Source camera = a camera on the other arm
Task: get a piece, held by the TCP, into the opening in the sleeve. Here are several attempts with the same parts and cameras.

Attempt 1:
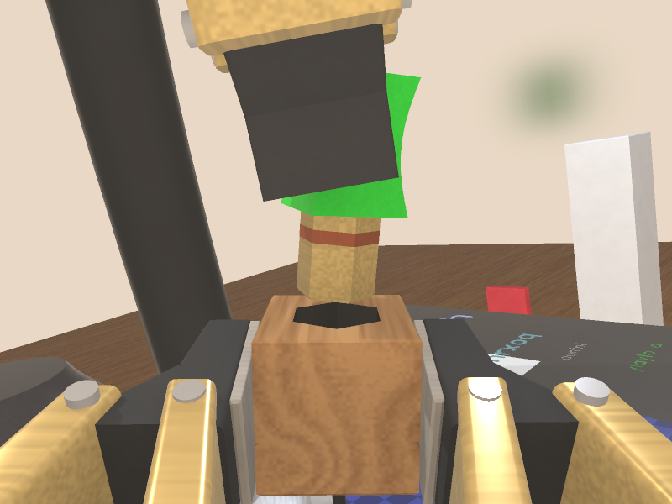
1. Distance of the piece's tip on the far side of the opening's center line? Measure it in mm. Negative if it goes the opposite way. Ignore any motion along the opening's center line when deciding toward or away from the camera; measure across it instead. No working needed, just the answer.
7.1
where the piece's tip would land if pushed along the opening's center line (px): (334, 304)

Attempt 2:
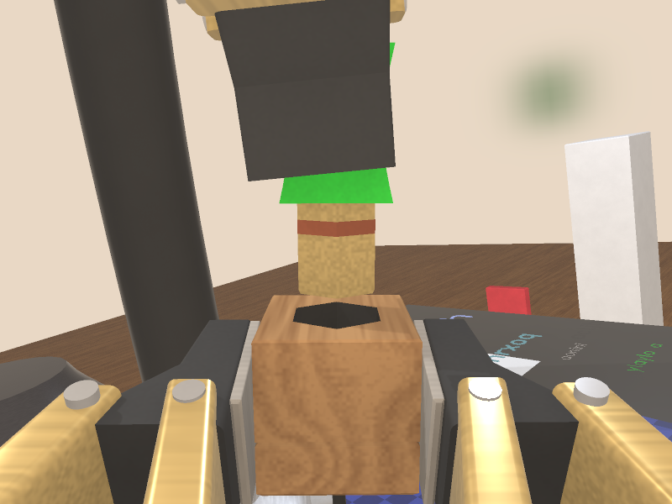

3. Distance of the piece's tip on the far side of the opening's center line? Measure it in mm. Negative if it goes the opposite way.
0.0
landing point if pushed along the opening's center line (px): (336, 314)

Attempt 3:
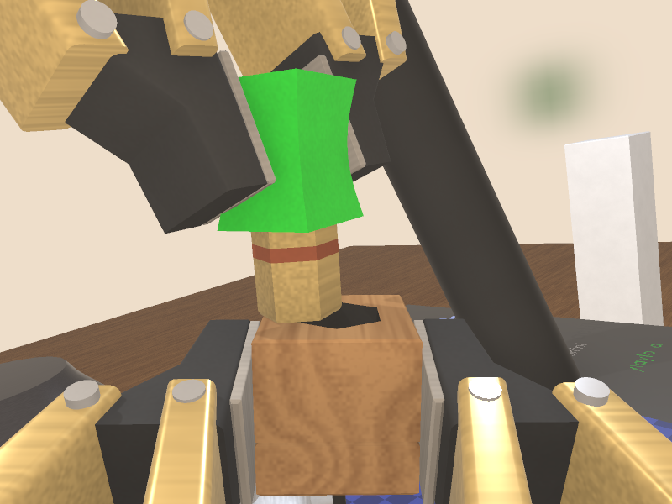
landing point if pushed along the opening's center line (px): (300, 314)

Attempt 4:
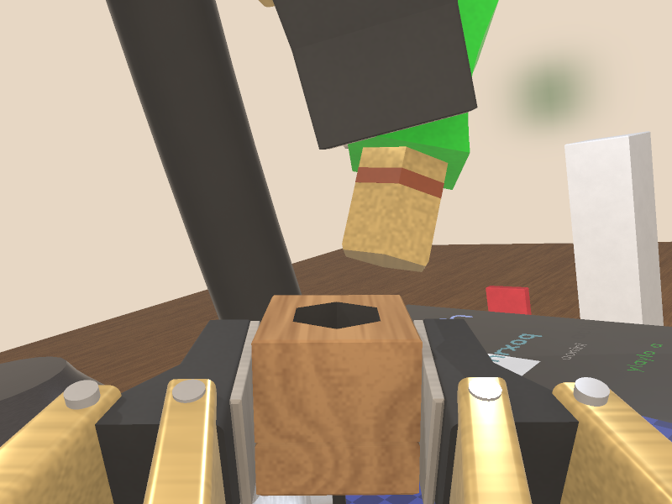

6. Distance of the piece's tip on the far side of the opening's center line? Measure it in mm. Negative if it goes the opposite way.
-12.6
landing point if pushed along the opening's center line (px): (383, 335)
